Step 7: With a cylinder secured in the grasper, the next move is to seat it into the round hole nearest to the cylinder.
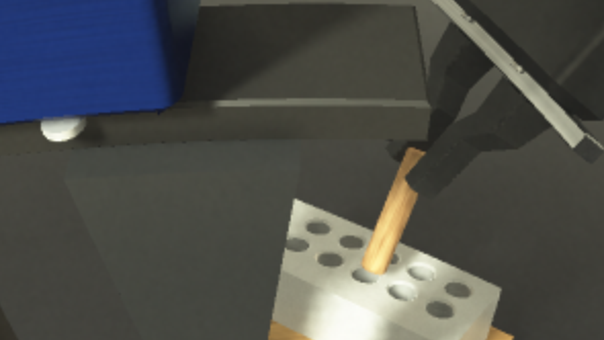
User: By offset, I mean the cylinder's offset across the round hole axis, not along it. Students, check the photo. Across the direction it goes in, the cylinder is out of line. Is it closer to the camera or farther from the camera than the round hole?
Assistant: Closer
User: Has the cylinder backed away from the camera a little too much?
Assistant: No
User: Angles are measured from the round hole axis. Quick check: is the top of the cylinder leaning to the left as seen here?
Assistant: No.
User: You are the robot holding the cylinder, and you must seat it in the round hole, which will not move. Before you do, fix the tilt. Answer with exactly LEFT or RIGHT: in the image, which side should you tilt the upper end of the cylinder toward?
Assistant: LEFT
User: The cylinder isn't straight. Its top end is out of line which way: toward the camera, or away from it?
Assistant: away
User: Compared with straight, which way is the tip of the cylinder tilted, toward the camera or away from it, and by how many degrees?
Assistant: Toward the camera, 23°
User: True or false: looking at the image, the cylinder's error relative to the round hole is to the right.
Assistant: True
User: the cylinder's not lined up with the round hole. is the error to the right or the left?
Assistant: to the right
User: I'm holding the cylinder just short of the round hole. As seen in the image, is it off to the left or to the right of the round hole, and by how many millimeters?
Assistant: To the right, 2 mm
